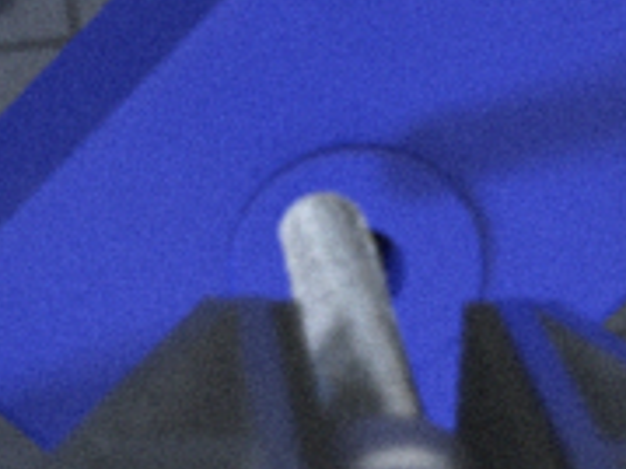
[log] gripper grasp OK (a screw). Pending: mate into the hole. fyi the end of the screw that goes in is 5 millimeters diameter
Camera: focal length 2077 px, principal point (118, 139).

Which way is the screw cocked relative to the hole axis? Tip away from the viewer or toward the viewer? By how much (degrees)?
0.0°

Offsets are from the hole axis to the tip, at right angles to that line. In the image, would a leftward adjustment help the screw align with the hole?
No

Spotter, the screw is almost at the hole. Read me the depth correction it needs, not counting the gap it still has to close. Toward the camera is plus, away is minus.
-6.0 mm

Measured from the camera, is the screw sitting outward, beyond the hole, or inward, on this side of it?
Inward
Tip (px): (324, 230)
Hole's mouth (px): (358, 272)
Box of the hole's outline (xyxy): [310, 227, 405, 315]
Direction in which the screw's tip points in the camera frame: [0.00, -0.34, 0.94]
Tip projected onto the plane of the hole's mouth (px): (313, 189)
